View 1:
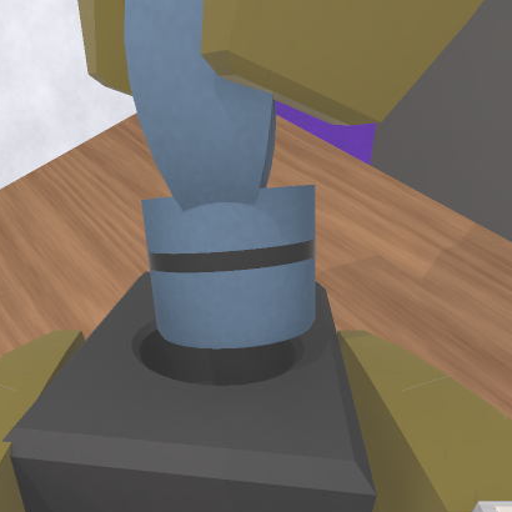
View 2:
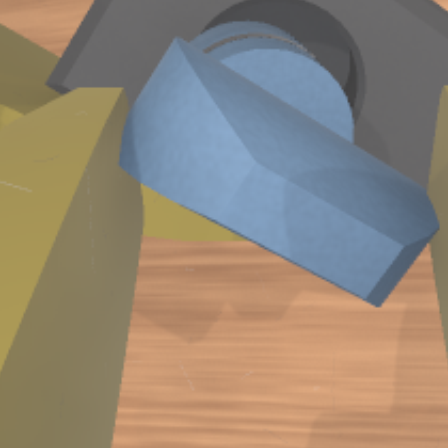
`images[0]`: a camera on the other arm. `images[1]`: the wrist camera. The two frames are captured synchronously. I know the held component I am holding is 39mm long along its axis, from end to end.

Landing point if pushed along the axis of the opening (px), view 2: (244, 89)
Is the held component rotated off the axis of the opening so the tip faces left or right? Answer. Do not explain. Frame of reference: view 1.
Right
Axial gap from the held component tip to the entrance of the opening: 4 mm
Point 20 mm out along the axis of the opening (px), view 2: (273, 140)
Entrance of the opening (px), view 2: (275, 86)
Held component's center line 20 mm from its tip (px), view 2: (271, 152)
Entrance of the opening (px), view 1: (217, 341)
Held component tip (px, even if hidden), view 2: (242, 98)
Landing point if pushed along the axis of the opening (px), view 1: (234, 353)
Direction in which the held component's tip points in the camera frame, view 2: [-0.21, -0.37, 0.90]
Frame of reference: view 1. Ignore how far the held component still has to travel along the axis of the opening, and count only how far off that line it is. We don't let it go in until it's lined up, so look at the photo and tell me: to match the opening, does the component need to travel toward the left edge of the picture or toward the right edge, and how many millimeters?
Toward the left edge, 2 mm
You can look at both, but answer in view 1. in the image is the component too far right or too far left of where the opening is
too far right
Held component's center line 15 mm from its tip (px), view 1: (227, 201)
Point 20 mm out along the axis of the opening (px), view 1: (222, 187)
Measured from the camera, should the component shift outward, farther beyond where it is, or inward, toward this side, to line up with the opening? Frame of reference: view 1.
Outward
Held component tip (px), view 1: (235, 326)
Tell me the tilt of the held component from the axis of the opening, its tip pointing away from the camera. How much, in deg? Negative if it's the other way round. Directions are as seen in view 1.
-9
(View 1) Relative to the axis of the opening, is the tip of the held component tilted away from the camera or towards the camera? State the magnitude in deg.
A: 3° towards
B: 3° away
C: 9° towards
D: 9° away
C
